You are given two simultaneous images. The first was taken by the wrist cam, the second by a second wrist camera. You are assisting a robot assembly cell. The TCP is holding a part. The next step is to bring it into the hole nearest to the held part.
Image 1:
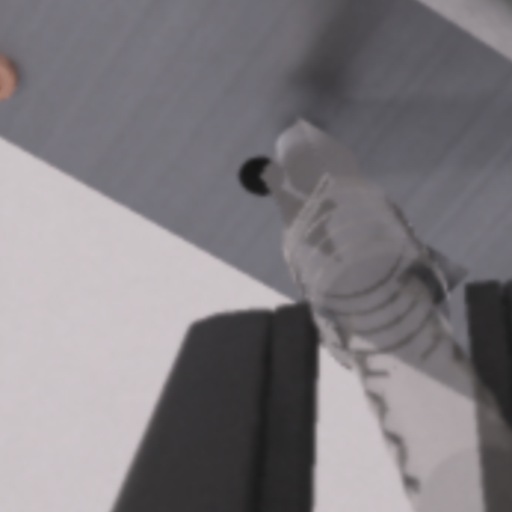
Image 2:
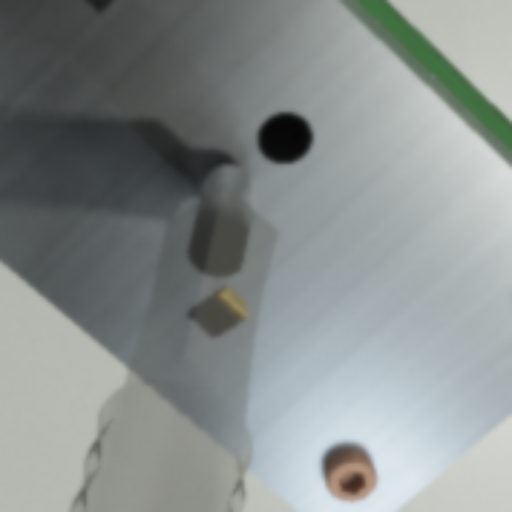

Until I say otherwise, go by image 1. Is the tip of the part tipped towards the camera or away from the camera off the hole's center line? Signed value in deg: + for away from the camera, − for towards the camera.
16

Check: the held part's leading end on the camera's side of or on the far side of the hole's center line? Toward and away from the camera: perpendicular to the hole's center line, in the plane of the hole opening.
camera's side
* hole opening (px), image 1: [261, 176]
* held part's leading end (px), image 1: [298, 146]
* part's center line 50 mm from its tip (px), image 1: [422, 391]
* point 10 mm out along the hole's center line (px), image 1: [253, 239]
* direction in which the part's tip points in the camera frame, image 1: [-0.14, -0.30, 0.94]
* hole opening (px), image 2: [285, 138]
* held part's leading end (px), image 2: [231, 185]
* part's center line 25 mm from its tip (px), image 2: [170, 452]
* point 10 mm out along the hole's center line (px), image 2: [306, 196]
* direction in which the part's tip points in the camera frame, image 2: [0.22, -0.48, 0.85]
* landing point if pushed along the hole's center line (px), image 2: [230, 179]
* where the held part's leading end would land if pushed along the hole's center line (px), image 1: [298, 139]

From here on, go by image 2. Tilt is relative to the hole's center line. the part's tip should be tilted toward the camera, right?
no

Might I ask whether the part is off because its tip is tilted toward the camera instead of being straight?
Yes

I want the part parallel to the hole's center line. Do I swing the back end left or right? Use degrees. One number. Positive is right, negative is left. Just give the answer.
16

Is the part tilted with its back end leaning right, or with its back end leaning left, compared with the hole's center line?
left
